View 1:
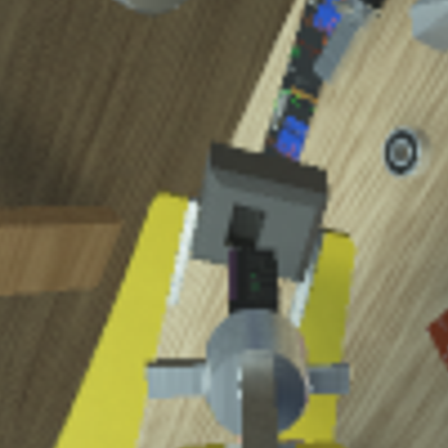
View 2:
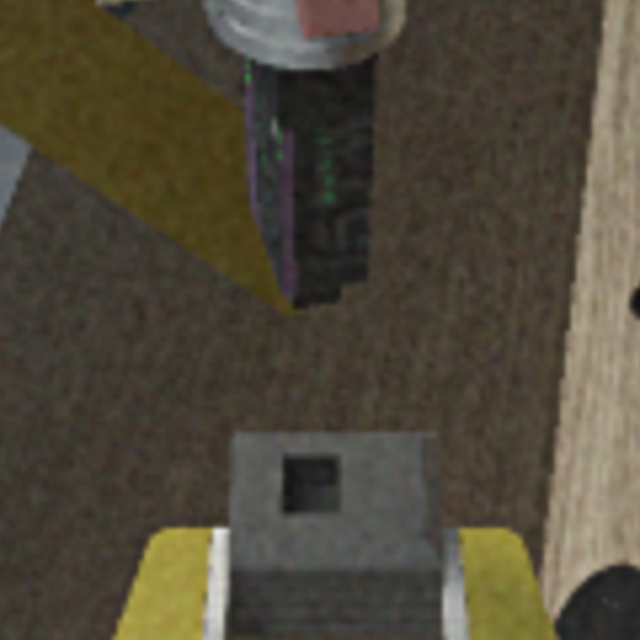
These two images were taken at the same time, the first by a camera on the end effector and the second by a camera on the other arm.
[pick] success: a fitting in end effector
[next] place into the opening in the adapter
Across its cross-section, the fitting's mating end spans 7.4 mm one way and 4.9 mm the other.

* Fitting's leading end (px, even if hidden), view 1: [251, 269]
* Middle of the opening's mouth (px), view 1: [245, 228]
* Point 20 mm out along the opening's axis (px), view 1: [246, 275]
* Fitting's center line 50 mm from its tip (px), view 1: [259, 434]
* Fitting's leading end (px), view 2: [307, 283]
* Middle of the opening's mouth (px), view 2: [311, 483]
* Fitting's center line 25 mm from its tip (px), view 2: [306, 53]
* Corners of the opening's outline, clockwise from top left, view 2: [285, 455], [338, 455], [338, 513], [283, 513]
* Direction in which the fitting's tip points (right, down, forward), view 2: [-0.01, 0.57, 0.82]
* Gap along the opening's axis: 25.6 mm
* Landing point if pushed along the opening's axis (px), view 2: [311, 457]
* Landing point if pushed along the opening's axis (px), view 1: [250, 210]
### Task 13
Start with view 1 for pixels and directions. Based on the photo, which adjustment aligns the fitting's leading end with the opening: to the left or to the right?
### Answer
Left
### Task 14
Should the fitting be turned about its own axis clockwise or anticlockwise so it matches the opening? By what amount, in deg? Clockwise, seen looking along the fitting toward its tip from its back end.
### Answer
Clockwise, 15°
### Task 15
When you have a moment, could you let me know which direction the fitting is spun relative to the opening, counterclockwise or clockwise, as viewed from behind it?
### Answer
Counterclockwise
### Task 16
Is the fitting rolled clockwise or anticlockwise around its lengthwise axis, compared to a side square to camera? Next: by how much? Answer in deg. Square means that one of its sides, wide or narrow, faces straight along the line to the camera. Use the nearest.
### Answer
Hard to tell from this view: somewhere between 14° clockwise and 16° anticlockwise. A closer look or another angle would help.
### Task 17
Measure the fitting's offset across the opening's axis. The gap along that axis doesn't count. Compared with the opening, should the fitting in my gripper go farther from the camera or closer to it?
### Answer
It should go farther from the camera.
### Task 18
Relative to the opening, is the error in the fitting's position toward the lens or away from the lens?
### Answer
Toward the lens
